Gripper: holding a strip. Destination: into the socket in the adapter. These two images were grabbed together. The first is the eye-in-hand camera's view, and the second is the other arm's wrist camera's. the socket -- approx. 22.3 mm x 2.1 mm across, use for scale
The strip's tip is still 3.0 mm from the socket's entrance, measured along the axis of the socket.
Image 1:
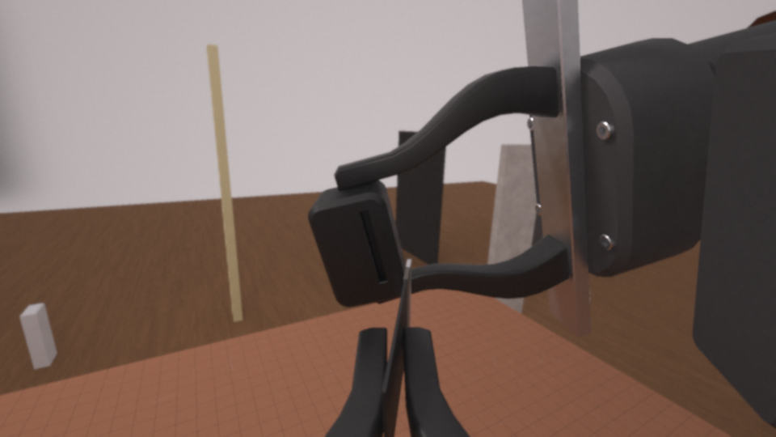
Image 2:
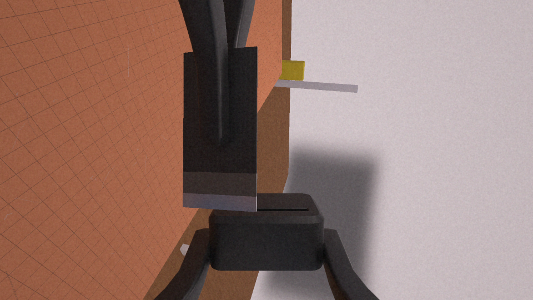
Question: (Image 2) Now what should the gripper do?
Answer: Swing the strip's rear end 8° nearer to the camera, pivoting on its tip. Turn it 12° anticlockwise, as seen from its rear end. Move the strip 15 mm to the right and 6 mm further from the camera. Then slide it straight in.
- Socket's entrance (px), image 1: [373, 248]
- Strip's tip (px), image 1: [409, 292]
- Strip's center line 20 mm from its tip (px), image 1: [401, 341]
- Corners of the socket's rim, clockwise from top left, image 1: [359, 212], [367, 211], [386, 281], [379, 282]
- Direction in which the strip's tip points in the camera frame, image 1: [0.15, -0.38, 0.91]
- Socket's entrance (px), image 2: [270, 209]
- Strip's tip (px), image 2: [218, 209]
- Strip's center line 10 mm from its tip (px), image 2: [219, 172]
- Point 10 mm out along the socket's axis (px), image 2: [271, 177]
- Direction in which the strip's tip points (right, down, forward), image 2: [-0.01, 1.00, 0.01]
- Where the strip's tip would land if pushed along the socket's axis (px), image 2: [219, 219]
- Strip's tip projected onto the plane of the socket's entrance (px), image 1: [408, 286]
